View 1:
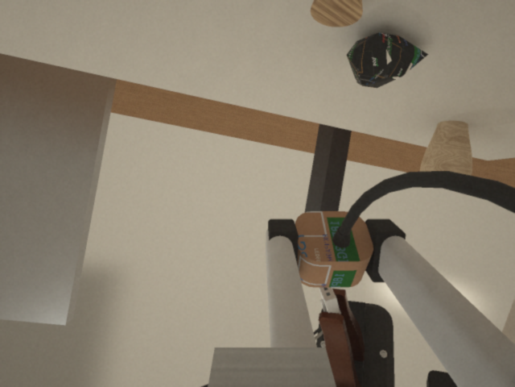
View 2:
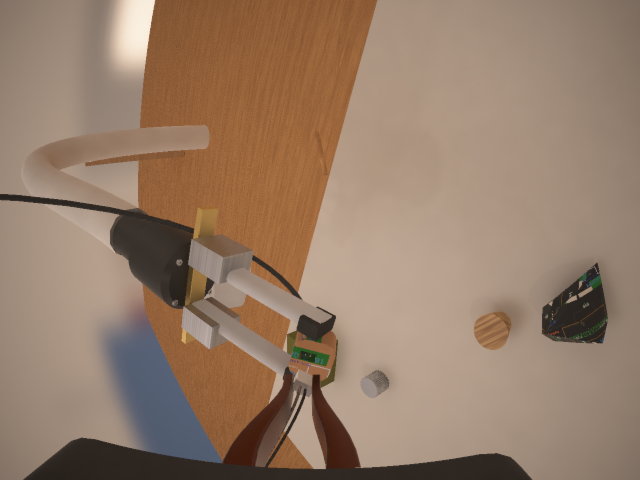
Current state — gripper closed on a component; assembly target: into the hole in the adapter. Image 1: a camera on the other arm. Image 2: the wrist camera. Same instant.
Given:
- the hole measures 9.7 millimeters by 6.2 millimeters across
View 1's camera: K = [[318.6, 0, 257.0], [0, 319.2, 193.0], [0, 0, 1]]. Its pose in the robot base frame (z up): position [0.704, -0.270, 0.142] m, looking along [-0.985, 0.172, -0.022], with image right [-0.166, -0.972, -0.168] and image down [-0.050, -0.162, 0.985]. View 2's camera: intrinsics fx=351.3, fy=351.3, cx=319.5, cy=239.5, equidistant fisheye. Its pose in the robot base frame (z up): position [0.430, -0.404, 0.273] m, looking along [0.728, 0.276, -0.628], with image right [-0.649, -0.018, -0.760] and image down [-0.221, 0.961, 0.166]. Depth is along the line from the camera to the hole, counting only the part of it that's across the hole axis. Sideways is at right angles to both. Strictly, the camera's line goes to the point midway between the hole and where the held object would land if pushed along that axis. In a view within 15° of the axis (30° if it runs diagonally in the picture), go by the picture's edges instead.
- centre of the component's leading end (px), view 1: (326, 291)
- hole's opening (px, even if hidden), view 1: (333, 267)
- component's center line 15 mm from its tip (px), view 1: (331, 306)
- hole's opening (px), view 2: (307, 356)
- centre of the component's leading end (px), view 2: (304, 376)
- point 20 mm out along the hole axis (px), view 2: (303, 377)
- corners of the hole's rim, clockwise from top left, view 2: (300, 350), (316, 354), (314, 362), (298, 358)
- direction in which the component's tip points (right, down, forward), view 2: [0.00, 0.00, 1.00]
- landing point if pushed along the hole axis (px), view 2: (307, 356)
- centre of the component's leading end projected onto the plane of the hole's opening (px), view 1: (333, 267)
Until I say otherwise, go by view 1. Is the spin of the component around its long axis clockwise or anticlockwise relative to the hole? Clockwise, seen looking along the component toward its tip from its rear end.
clockwise
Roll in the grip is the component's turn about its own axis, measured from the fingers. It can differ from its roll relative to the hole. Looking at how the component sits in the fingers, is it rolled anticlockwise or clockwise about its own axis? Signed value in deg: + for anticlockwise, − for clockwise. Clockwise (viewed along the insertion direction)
-28
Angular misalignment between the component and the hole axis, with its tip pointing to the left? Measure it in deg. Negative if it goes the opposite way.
15
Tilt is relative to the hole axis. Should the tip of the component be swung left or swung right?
It should be swung right.
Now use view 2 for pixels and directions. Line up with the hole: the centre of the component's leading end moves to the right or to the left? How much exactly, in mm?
0.0 mm
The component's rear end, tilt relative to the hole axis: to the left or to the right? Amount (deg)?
right, 1°
